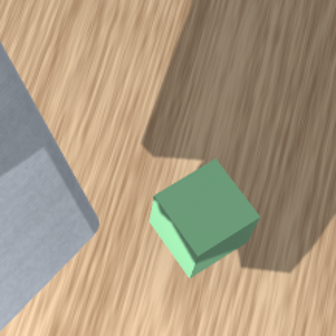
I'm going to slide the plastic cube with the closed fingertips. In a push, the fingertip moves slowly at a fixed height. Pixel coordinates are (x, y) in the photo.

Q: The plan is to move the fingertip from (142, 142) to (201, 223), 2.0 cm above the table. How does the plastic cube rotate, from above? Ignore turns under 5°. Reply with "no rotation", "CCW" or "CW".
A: CCW
